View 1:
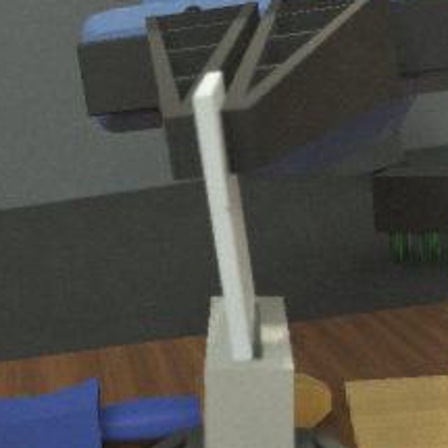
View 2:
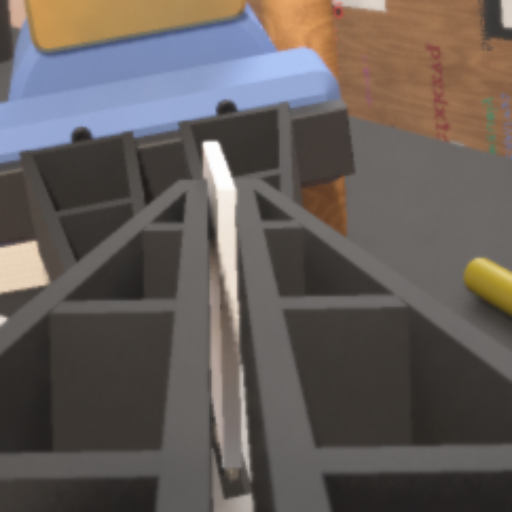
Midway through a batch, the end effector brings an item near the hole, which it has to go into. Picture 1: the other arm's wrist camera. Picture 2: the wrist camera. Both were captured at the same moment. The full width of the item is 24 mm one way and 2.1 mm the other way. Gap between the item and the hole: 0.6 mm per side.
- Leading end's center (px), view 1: (245, 326)
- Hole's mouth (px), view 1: (248, 328)
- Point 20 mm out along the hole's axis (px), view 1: (248, 178)
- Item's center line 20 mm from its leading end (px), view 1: (222, 176)
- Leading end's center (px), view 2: (223, 419)
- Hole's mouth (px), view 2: (224, 435)
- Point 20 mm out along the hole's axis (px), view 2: (197, 278)
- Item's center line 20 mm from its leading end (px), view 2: (220, 258)
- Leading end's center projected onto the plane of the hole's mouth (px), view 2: (225, 425)
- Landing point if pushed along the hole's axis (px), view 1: (245, 333)
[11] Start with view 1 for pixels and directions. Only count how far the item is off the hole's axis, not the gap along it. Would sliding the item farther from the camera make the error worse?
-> No
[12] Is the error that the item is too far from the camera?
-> No
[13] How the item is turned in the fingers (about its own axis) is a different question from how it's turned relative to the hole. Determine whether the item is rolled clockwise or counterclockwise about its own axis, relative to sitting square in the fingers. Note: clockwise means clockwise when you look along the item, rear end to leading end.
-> Counterclockwise
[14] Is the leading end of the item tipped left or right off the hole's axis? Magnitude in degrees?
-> Right, 8°
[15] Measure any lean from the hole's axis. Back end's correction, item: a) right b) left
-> a
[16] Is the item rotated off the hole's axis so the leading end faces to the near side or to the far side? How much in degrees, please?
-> Far side, 3°
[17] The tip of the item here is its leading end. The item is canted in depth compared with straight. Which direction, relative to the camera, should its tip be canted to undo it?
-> Toward the camera
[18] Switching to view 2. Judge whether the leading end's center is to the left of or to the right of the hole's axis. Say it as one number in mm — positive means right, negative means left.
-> +0.3
